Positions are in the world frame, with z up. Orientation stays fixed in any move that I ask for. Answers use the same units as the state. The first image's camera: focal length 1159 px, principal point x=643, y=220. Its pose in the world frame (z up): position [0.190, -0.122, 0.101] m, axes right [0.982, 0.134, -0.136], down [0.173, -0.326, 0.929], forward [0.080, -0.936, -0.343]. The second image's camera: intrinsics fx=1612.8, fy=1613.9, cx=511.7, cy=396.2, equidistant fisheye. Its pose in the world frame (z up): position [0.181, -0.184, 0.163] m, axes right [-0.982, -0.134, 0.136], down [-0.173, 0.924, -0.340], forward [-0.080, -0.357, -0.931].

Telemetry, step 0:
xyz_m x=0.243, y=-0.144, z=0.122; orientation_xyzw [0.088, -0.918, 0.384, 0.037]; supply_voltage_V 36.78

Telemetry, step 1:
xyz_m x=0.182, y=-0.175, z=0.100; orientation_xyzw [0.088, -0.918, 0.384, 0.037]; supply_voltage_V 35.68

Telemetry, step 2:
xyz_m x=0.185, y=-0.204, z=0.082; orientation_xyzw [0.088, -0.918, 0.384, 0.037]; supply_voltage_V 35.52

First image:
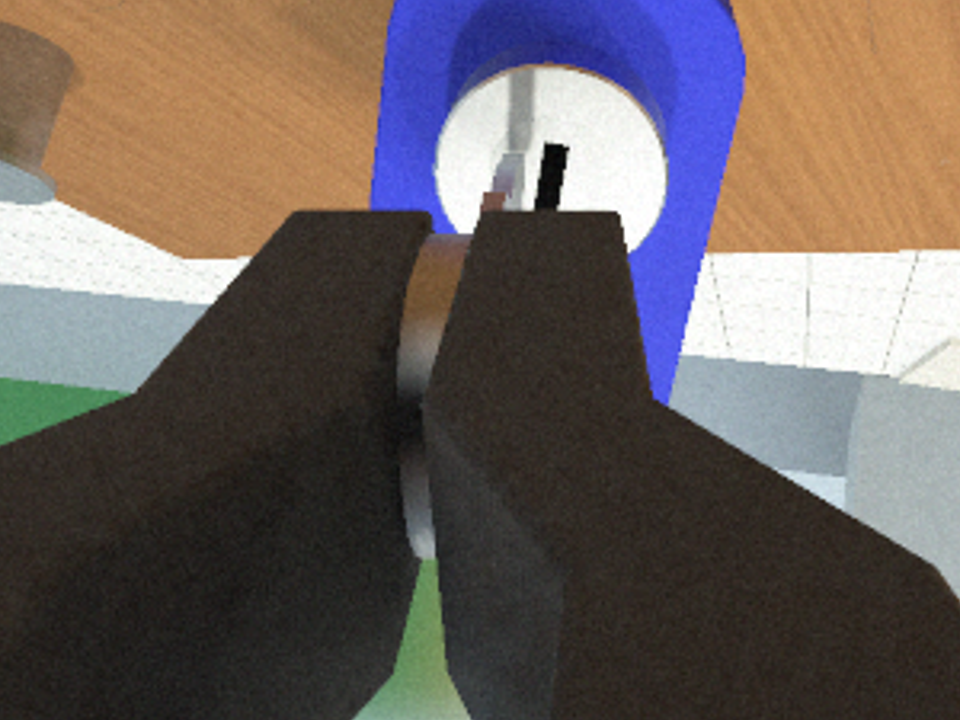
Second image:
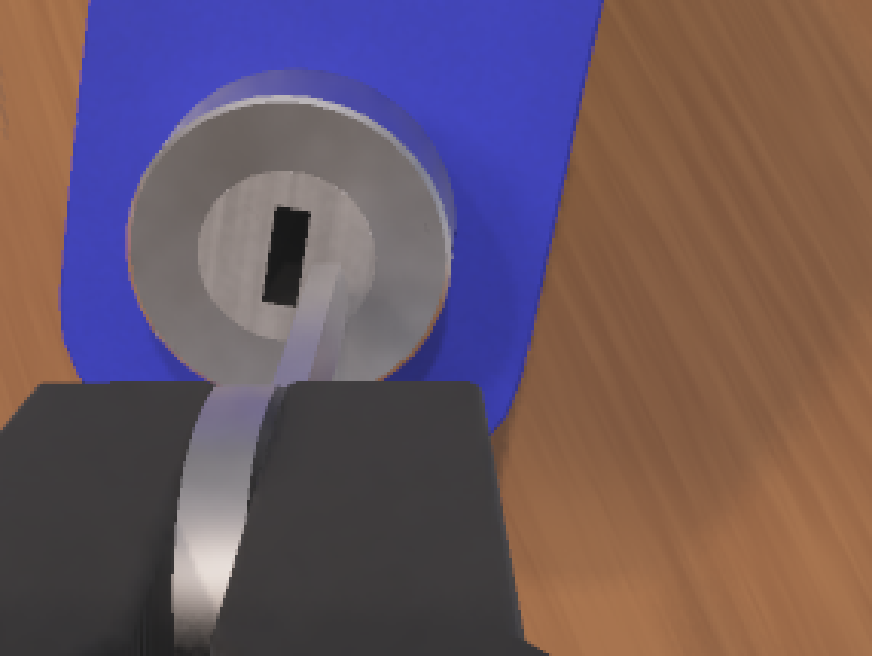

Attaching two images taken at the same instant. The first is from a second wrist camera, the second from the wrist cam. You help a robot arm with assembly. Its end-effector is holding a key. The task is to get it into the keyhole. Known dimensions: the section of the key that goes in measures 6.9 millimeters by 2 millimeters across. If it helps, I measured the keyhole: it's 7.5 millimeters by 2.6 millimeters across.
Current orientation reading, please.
[0.088, -0.918, 0.384, 0.037]
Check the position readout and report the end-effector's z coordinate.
0.082 m
